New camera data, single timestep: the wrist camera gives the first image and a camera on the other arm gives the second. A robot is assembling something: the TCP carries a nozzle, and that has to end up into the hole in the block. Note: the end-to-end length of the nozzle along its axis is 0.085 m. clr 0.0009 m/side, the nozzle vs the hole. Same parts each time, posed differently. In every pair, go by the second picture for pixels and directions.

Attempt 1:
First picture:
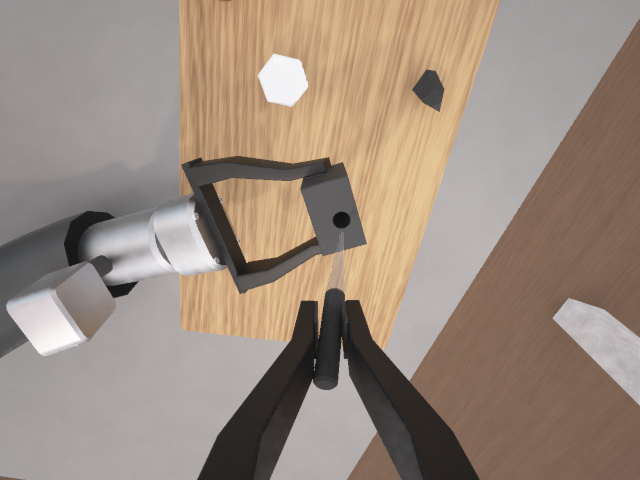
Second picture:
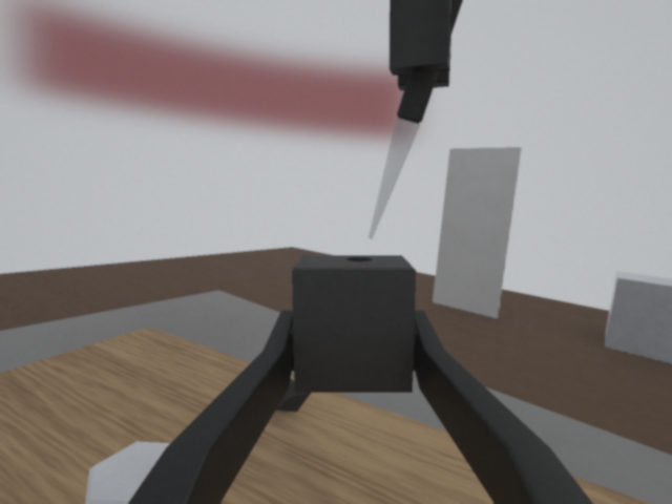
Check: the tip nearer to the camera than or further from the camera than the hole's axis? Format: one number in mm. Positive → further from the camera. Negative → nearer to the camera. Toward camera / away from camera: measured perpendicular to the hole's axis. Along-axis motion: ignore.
-1.2

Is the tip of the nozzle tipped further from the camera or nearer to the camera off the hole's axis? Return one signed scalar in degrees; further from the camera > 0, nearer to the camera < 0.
+11.4

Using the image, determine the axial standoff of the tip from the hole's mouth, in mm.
8.3 mm

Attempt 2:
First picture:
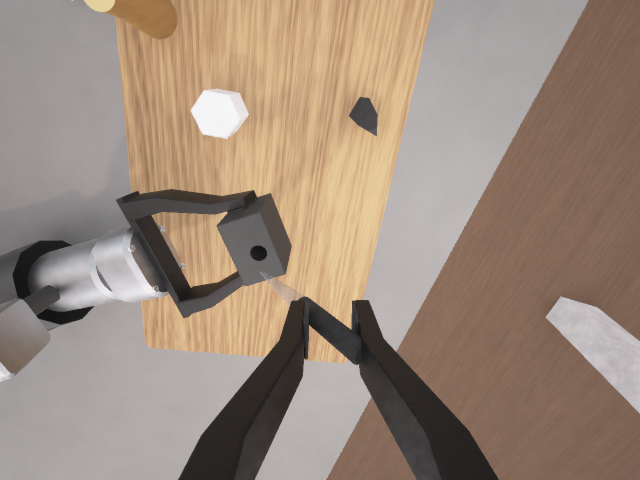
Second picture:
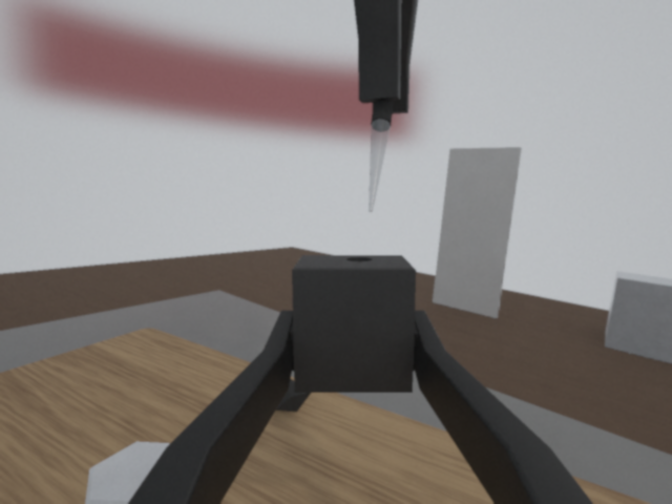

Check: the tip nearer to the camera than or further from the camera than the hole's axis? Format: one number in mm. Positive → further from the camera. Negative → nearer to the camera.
+3.4

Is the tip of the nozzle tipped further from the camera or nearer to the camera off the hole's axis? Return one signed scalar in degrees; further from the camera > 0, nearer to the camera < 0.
-33.5

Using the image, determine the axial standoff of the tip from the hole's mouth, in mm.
18.2 mm

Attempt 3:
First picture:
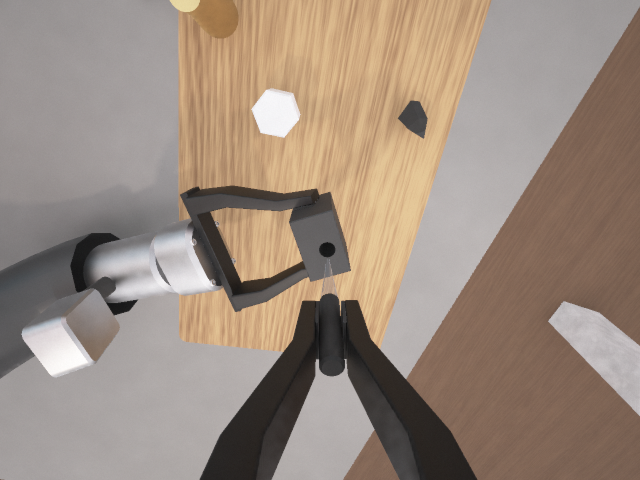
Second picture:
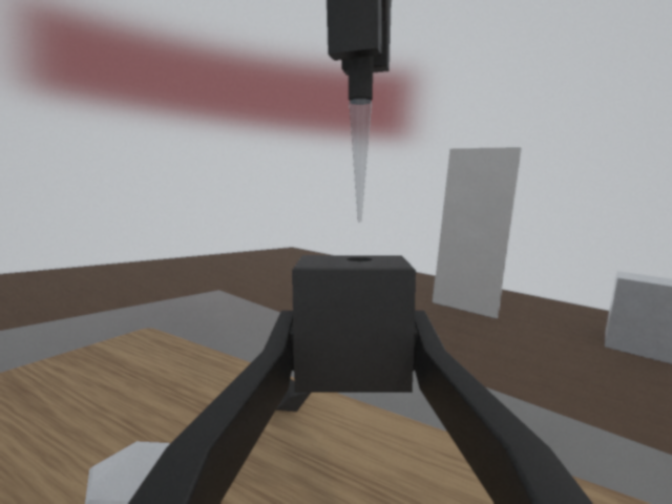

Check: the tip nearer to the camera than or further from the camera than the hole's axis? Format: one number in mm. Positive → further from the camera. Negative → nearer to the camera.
+0.1

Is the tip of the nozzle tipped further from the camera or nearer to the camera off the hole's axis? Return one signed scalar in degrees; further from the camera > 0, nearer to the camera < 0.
0.0

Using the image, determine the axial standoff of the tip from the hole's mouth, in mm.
14.3 mm

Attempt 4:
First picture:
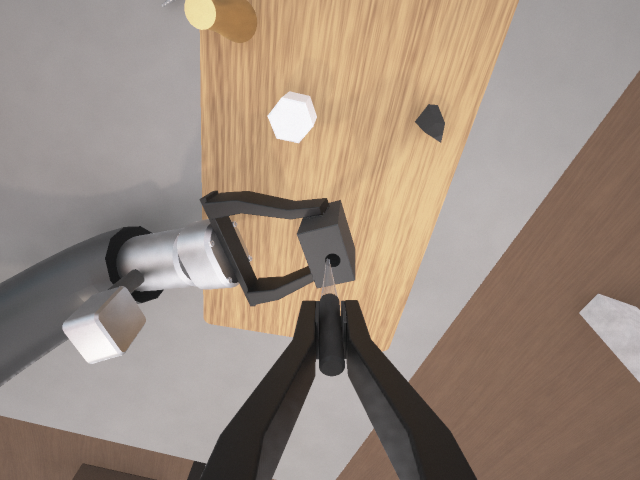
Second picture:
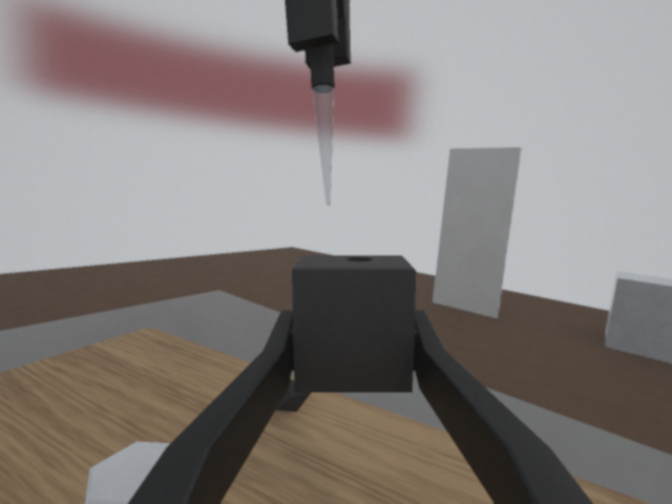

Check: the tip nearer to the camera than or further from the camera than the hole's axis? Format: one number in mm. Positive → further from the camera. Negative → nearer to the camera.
+2.0

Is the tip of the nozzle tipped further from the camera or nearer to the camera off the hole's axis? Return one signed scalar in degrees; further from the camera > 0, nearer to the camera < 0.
-6.3

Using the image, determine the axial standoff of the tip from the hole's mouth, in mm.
20.6 mm

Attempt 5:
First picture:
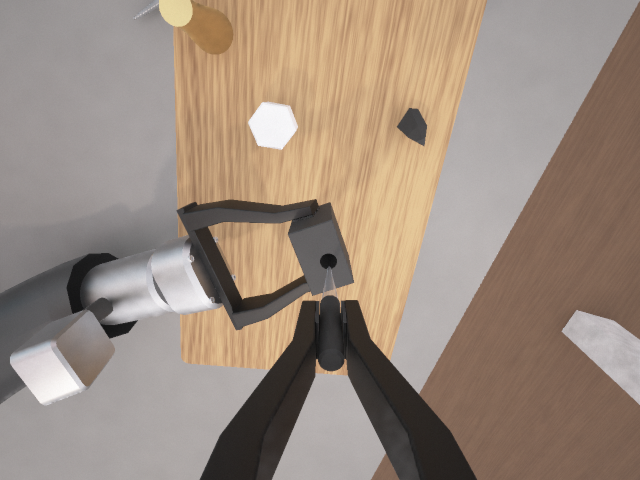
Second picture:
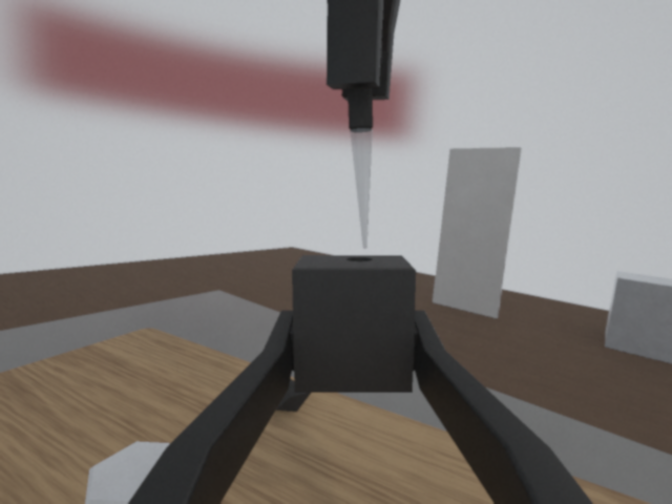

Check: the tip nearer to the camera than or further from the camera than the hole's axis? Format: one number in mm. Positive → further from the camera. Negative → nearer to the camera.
-0.3

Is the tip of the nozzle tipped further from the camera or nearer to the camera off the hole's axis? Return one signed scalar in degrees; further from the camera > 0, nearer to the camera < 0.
-0.1

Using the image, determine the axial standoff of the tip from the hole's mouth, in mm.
4.4 mm

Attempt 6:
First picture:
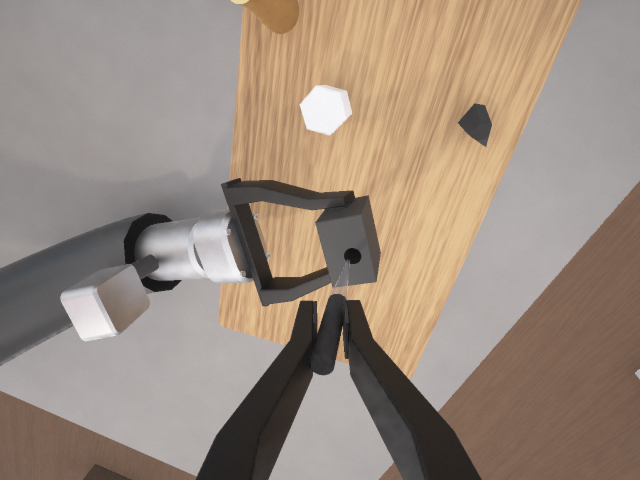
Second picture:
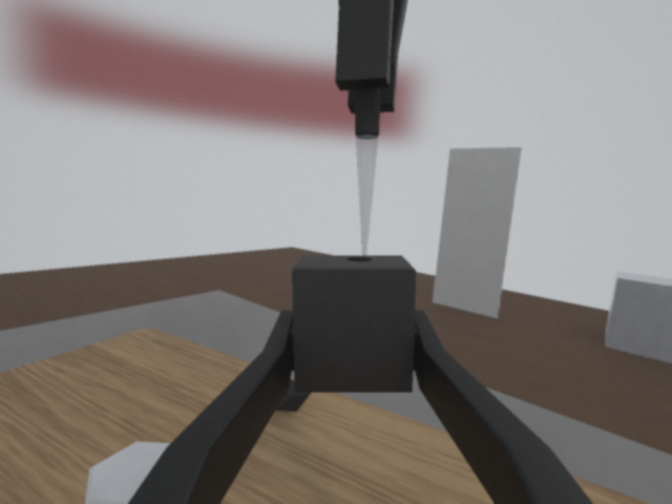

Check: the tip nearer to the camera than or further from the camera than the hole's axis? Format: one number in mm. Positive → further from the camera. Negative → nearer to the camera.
-2.6

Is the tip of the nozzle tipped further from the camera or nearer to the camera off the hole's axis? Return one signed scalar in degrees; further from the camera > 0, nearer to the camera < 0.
-1.9

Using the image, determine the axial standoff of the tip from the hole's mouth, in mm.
1.8 mm
